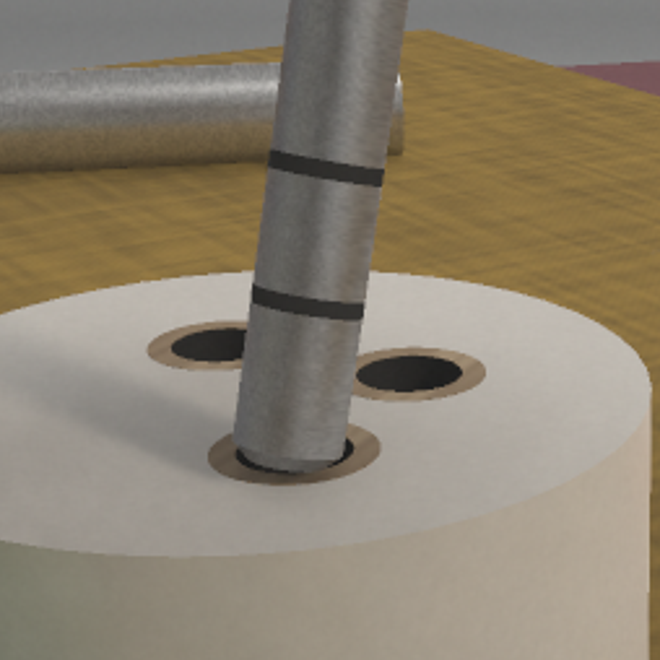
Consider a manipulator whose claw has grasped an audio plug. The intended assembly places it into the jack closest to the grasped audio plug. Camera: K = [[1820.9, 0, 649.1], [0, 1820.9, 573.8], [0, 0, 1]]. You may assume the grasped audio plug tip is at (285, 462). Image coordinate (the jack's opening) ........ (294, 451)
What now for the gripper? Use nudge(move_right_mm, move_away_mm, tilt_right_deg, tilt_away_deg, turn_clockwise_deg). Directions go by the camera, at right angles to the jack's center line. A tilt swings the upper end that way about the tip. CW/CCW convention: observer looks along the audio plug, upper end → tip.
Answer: nudge(0.6, 3.6, -12, -11, 0)

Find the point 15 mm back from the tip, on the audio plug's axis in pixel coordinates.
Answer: (321, 203)

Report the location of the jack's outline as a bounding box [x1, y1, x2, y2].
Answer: [235, 429, 353, 474]

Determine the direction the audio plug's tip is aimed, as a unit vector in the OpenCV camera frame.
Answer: [-0.18, 0.96, 0.22]

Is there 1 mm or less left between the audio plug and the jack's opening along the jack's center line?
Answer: Yes

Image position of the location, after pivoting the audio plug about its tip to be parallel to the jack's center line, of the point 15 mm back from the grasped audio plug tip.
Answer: (264, 208)

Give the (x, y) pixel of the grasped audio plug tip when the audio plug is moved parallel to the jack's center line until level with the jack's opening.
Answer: (286, 475)
